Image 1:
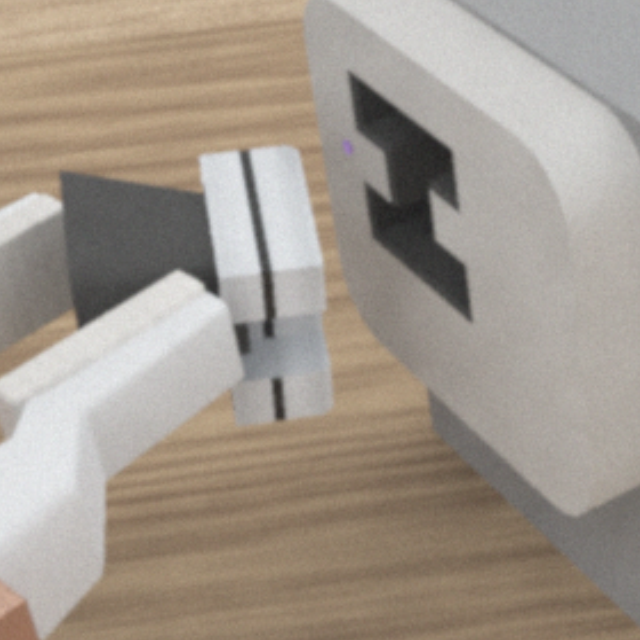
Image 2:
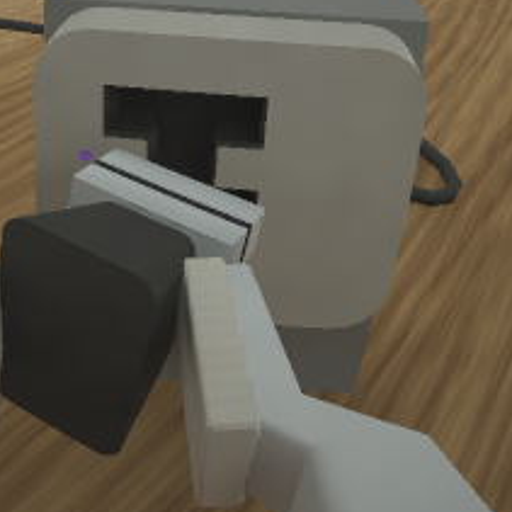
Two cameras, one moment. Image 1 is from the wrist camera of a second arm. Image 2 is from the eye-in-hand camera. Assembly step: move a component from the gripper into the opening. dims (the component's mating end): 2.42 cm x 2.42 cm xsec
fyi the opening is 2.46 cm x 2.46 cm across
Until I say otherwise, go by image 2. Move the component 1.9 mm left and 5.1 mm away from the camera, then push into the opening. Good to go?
No. That move goes the wrong way. Swing the component's tail end 22° right, pivoting on its leading end. Roll it 7° counterclockwise, as seen from its tail end. Shift the component 1.9 mm left and 5.1 mm towards the camera. Then push it straight in.

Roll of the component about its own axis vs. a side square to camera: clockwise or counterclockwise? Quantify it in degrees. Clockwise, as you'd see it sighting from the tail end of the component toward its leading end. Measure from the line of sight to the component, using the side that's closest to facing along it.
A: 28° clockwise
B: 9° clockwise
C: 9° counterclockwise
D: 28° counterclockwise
D

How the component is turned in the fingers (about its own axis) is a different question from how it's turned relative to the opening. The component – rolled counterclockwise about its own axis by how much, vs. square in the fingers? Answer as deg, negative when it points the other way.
-9

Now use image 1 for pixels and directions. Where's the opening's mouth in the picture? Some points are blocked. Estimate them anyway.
(409, 196)

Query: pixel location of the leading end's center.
(315, 278)

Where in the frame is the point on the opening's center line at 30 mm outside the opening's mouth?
(199, 282)

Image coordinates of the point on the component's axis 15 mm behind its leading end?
(196, 293)

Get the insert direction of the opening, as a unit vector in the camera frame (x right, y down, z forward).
[0.82, -0.37, 0.43]

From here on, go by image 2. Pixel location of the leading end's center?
(176, 243)

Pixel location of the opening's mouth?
(181, 164)

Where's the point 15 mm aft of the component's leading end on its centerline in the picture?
(124, 291)

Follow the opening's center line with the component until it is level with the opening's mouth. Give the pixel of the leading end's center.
(186, 192)

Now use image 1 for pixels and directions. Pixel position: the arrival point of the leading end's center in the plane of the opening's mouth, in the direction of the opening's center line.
(419, 234)
